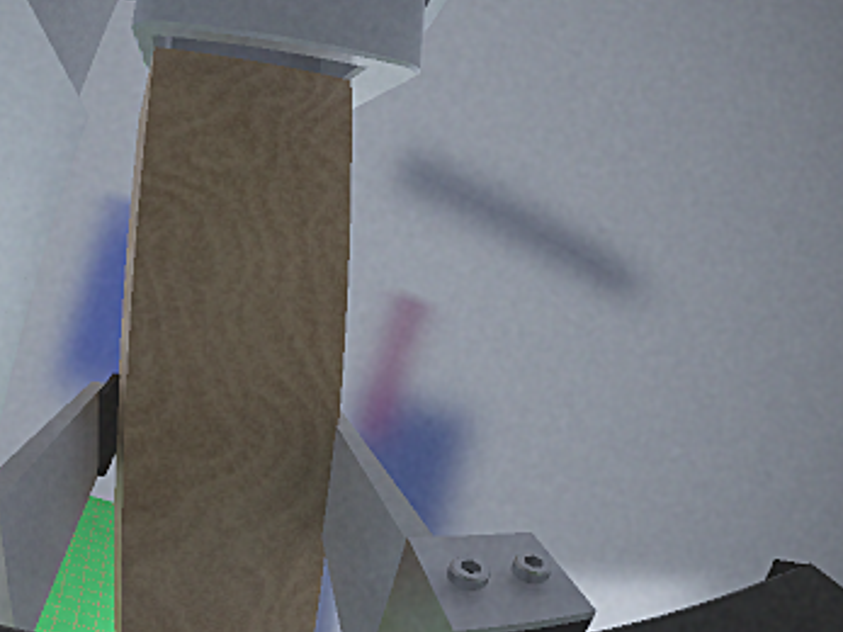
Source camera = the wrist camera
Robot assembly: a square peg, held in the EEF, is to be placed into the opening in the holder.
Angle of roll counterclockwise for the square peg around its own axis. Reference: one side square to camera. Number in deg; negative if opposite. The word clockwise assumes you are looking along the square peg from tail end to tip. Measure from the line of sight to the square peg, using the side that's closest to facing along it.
-12
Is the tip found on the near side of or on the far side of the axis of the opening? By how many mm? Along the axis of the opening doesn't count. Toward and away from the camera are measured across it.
Unclear from this view: somewhere between 2 mm to the near side and 9 mm to the far side. I'd look again from closer, or from another side.
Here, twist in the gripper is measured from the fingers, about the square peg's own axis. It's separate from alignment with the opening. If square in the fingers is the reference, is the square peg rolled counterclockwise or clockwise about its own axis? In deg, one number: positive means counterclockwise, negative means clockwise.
-12
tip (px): (233, 99)
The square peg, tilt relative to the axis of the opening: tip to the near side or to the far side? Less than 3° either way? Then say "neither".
far side
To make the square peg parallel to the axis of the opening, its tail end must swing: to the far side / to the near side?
far side
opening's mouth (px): (250, 72)
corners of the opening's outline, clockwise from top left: (156, 36), (362, 67), (316, 101), (166, 80)
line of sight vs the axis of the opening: 76°
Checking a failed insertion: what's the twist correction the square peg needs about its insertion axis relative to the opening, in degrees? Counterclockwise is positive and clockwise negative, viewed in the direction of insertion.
8°
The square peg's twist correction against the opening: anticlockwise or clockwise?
The twist correction is anticlockwise.
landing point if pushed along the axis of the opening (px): (236, 71)
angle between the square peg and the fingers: 78°
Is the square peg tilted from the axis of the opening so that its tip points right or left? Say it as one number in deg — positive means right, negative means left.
-3
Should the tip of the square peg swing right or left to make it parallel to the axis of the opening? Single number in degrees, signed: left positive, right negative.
-3
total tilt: 13°
